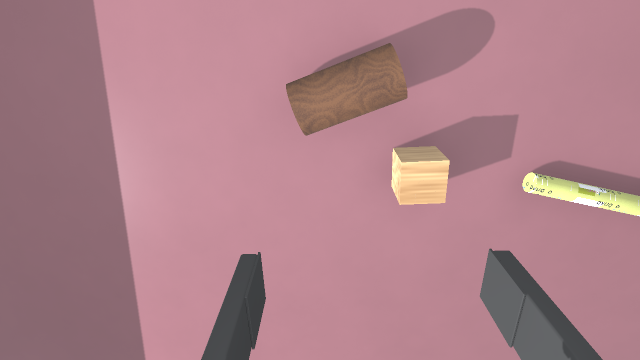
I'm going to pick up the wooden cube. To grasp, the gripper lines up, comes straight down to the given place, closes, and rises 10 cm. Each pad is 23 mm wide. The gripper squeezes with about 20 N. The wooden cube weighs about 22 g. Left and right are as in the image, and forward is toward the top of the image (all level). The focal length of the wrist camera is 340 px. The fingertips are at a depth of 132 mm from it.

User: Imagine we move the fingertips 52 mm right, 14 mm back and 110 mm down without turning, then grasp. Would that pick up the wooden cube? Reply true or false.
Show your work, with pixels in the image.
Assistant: Open fingertips: [364, 190] and [486, 188]
Their height above the table: 42 mm
Way in: clear.
Between the pads: nothing. They close 9 mm short of it.
Answer: false

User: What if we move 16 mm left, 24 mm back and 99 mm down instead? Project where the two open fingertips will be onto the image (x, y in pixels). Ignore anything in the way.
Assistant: [266, 209] and [390, 207]

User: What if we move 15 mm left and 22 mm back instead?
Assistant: [231, 319] and [437, 317]

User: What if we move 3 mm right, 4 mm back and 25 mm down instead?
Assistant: [280, 246] and [465, 244]

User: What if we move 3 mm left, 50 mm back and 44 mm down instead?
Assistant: [276, 296] and [427, 294]

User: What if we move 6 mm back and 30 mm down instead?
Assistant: [275, 245] and [455, 242]

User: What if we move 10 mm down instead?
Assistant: [267, 260] and [473, 258]

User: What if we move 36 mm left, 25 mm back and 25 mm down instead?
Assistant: [202, 282] and [377, 280]

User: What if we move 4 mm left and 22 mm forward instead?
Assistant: [247, 228] and [482, 224]
